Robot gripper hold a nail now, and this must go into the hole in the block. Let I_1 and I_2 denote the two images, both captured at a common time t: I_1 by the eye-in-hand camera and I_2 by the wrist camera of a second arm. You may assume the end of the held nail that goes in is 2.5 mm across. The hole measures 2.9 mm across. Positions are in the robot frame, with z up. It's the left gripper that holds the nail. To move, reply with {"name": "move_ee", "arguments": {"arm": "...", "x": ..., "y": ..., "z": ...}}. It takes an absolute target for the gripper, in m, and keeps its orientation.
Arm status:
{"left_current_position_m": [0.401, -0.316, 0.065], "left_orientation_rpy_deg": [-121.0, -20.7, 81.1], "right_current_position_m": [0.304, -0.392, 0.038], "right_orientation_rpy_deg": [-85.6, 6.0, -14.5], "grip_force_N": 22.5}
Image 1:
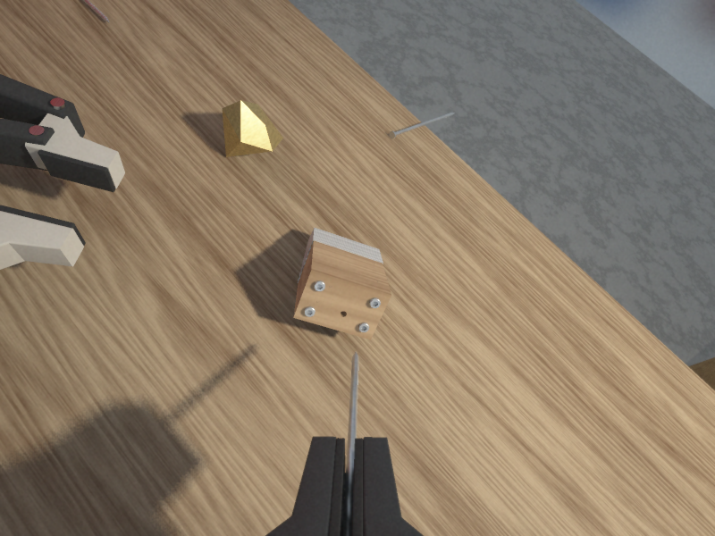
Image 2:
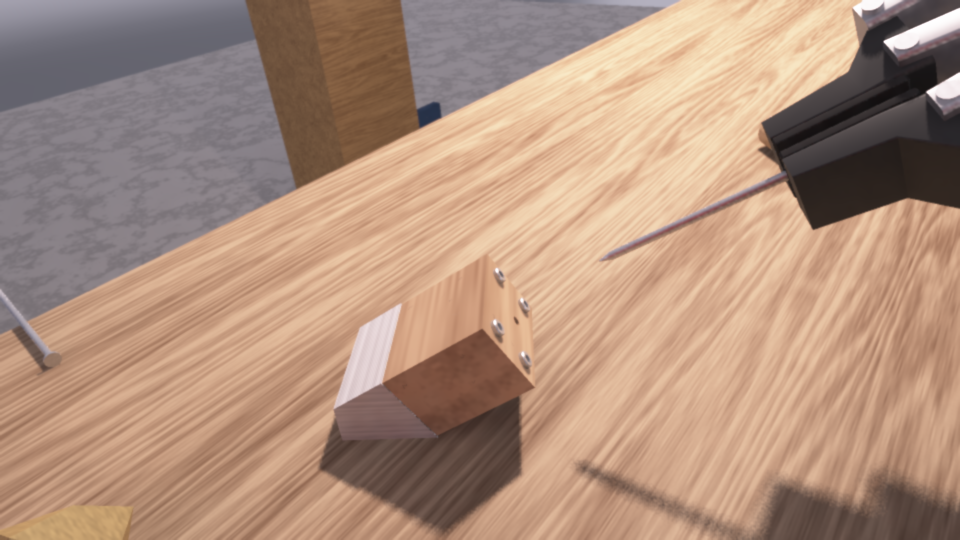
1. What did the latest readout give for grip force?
22.5 N

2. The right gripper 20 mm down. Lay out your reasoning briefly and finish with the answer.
Now at [0.304, -0.392, 0.038]
Move by [0.000, 0.000, -0.020]
x: 0.304 + 0.000 = 0.304
y: -0.392 + 0.000 = -0.392
z: 0.038 - 0.020 = 0.018
Answer: {"name": "move_ee", "arguments": {"arm": "right", "x": 0.304, "y": -0.392, "z": 0.018}}
